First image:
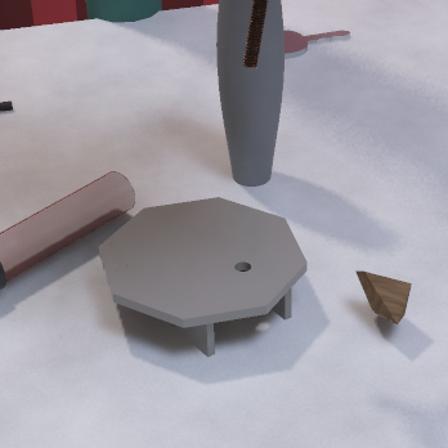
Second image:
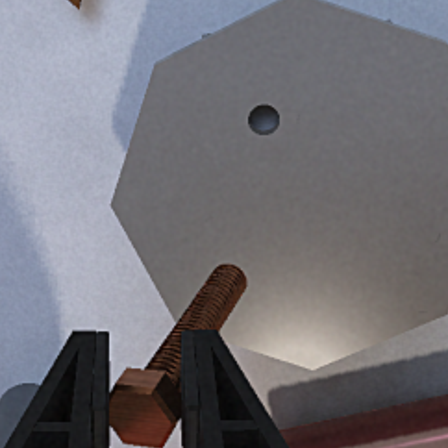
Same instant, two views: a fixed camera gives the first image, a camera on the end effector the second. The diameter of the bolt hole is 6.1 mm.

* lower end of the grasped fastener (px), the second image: x=229, y=279
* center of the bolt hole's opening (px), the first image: x=242, y=266
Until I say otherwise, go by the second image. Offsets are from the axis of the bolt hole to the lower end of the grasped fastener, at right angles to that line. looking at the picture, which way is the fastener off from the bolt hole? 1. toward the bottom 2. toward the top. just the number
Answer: 1
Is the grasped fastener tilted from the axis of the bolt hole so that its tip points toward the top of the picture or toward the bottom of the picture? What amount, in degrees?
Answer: up, 6 deg
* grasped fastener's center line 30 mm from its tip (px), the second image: x=146, y=404
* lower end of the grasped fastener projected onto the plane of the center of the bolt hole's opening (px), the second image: x=240, y=126
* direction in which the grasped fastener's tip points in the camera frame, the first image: [-0.18, 0.87, 0.45]
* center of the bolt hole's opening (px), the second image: x=263, y=120
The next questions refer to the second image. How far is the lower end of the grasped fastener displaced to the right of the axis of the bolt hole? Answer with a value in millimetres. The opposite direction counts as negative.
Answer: -4.5
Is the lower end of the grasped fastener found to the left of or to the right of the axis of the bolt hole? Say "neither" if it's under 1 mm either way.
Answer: left
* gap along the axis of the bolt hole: 77.4 mm
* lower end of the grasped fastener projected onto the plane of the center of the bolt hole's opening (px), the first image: x=251, y=261
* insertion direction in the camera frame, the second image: [0.10, -0.37, 0.92]
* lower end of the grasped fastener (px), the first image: x=249, y=66
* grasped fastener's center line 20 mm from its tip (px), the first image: x=260, y=4
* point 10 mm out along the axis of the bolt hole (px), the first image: x=242, y=244
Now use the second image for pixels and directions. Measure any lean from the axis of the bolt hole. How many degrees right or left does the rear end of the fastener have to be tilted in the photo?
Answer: 16° right.
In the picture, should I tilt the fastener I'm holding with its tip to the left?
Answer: Yes
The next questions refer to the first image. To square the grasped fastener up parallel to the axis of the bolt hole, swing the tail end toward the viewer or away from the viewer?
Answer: toward
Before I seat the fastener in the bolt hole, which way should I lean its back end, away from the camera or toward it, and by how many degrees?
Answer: Toward the camera, by 13 degrees.
